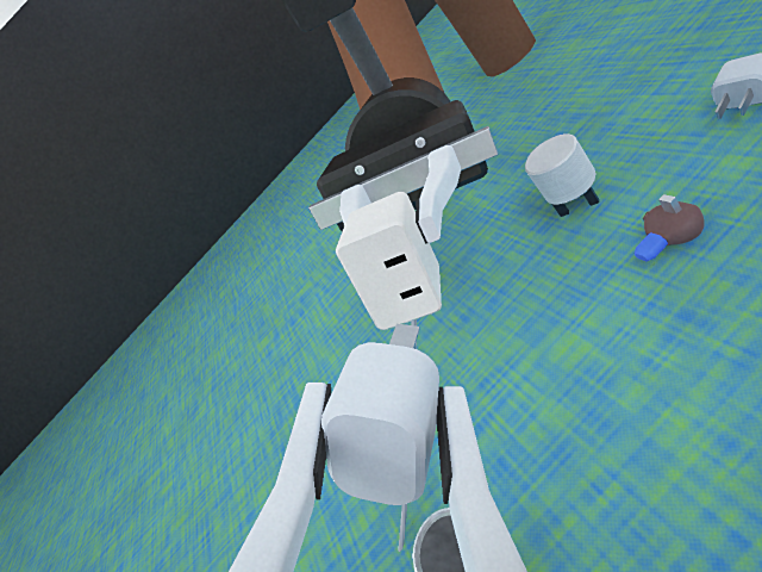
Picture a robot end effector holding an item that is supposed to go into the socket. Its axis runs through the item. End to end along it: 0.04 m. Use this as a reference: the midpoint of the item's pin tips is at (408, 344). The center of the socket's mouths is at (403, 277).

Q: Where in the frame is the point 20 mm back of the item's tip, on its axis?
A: (392, 395)
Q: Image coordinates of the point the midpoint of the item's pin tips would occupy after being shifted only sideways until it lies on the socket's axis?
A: (399, 327)
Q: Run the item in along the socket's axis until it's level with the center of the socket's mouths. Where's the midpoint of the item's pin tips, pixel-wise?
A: (410, 292)
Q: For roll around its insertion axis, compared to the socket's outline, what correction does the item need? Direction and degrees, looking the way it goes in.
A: Counterclockwise 24°
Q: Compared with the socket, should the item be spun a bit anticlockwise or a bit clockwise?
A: anticlockwise
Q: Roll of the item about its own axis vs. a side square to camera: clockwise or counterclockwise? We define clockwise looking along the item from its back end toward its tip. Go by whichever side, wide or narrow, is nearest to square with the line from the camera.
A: counterclockwise
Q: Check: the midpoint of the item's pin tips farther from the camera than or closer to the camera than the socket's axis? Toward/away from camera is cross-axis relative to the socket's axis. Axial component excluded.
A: farther
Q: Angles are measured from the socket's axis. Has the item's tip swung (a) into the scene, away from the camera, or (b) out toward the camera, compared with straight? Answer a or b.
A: b
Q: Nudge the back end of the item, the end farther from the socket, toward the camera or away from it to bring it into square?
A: Toward the camera
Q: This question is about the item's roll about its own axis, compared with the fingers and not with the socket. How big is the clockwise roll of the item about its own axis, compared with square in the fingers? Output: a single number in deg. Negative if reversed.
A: -3
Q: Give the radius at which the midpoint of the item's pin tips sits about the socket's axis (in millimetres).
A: 6.1
